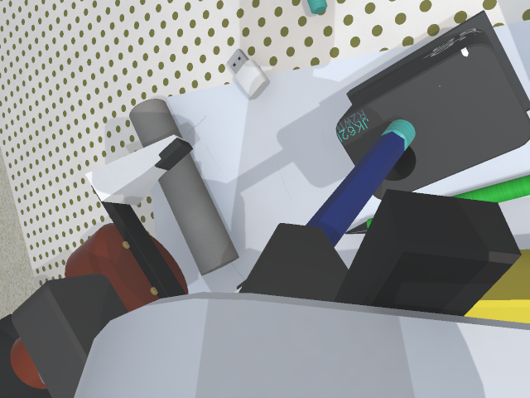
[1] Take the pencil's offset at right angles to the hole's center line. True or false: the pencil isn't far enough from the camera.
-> True
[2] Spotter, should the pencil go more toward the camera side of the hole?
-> No
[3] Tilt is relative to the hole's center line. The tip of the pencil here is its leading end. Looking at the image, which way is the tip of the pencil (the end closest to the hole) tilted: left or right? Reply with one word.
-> right
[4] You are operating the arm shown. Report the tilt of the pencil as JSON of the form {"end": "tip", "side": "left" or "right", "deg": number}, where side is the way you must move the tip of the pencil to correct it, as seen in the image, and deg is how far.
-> {"end": "tip", "side": "left", "deg": 10}
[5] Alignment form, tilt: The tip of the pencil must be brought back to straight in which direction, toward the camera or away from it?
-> The tip must be brought back 14° away from the camera.
